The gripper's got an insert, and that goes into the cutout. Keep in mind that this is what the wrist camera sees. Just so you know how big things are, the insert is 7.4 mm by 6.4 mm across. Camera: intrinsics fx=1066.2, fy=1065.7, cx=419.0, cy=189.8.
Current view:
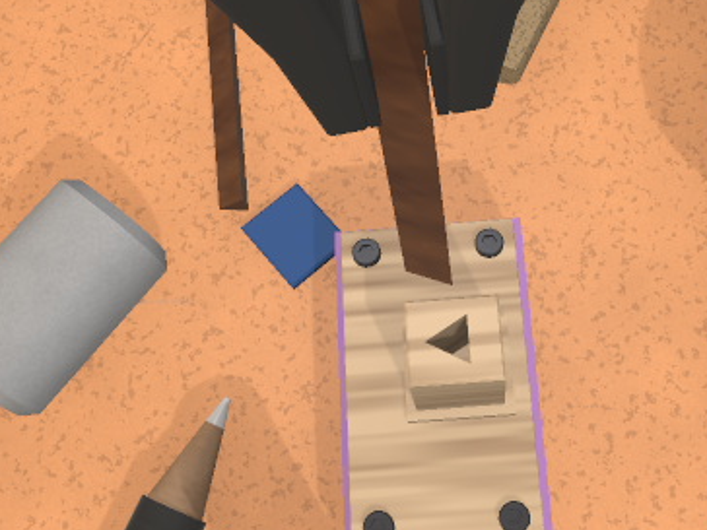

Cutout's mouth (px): (454, 339)
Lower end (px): (434, 266)
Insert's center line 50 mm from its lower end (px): (400, 37)
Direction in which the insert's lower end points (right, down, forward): [0.08, 0.55, 0.83]
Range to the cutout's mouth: 19.5 cm
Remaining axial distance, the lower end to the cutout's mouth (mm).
Hard to tell when looking along the axis: roughly 35 to 55 mm. A look from the side would settle it.
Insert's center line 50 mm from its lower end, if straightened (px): (410, 114)
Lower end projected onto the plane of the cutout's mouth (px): (444, 335)
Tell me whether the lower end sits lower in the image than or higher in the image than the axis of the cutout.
Higher
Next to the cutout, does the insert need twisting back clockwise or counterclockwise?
clockwise
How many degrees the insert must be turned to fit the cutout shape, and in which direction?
6° clockwise
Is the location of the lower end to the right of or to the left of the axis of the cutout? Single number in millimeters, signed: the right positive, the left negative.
-1.6
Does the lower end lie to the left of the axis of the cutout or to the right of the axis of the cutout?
Left
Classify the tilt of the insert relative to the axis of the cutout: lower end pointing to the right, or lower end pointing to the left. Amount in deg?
Right, 1 degree
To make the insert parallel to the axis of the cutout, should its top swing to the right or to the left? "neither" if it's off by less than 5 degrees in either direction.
neither
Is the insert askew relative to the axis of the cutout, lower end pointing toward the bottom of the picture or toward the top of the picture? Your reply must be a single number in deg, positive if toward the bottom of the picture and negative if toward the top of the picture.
+11
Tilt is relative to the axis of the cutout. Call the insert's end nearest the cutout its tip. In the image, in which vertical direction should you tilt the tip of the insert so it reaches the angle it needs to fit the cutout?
Up
